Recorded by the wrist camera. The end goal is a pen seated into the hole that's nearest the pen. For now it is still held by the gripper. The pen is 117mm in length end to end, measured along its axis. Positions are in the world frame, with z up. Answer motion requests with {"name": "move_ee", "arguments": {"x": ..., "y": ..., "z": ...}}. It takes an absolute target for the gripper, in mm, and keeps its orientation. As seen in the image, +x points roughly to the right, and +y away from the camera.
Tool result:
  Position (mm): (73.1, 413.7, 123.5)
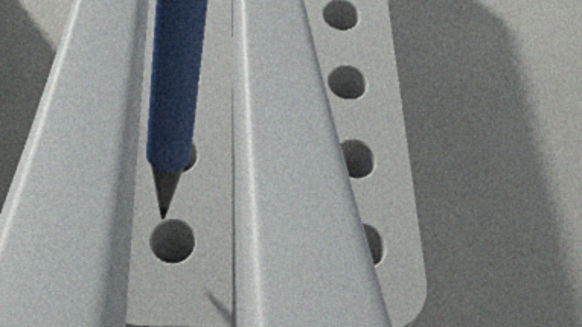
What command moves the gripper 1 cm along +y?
{"name": "move_ee", "arguments": {"x": 73.1, "y": 423.7, "z": 123.5}}
